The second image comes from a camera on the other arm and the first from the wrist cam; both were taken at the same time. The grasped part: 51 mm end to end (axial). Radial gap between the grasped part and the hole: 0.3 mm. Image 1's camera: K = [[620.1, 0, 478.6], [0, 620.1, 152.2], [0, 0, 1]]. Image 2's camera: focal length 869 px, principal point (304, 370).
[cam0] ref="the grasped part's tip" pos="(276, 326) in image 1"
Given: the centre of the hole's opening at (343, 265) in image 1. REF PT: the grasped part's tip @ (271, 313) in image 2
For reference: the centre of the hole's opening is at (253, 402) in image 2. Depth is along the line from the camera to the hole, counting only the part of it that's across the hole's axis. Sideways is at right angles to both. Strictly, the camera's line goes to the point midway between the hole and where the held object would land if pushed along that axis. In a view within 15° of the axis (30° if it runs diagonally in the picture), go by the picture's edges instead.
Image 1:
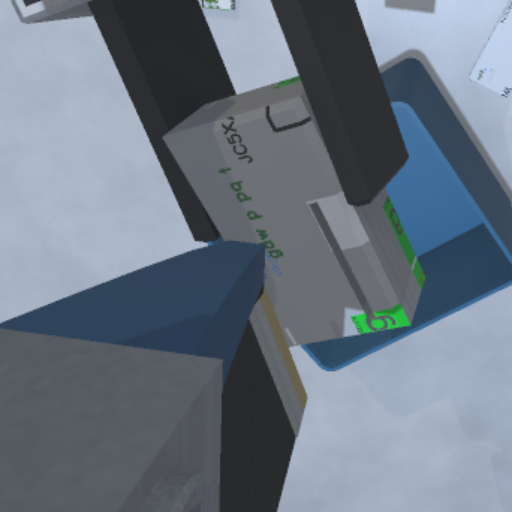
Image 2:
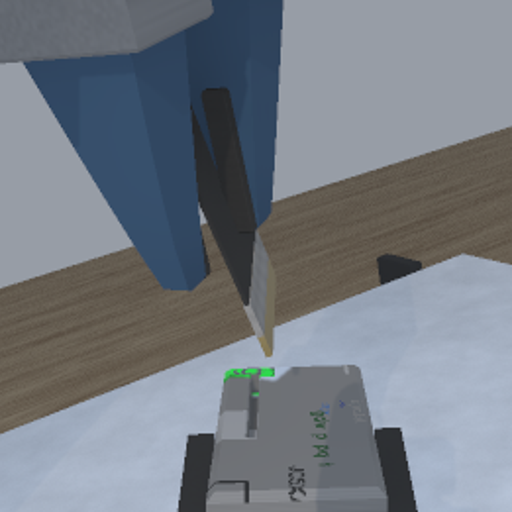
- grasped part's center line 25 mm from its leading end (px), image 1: (234, 426)
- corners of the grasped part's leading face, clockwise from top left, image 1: (243, 251), (250, 249), (307, 397), (300, 399)
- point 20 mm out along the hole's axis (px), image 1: (303, 344)
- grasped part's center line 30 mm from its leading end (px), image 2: (203, 155)
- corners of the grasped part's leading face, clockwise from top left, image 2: (270, 277), (276, 275), (272, 355), (266, 357)
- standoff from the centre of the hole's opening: 18 mm
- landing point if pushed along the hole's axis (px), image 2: (275, 408)
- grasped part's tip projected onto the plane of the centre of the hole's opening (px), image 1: (317, 256)

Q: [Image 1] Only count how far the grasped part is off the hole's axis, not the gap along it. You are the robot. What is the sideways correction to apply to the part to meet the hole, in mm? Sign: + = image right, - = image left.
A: +5 mm

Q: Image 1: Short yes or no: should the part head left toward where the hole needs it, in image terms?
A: No

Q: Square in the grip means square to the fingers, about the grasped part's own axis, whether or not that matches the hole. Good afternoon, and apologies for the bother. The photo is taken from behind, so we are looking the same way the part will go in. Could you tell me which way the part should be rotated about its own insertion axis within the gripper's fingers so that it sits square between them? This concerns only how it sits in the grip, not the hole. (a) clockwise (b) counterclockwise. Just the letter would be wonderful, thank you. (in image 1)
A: a

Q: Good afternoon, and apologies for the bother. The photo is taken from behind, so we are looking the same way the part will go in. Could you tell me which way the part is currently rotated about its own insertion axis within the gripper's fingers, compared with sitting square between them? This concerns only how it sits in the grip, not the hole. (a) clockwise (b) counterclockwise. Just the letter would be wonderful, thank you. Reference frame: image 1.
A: b

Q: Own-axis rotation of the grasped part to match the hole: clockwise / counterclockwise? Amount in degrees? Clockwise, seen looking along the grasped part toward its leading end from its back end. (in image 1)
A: counterclockwise, 3°

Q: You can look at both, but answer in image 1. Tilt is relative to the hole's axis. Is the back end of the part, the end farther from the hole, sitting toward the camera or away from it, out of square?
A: Toward the camera

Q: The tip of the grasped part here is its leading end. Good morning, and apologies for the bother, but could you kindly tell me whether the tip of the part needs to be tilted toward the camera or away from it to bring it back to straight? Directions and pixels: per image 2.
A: Toward
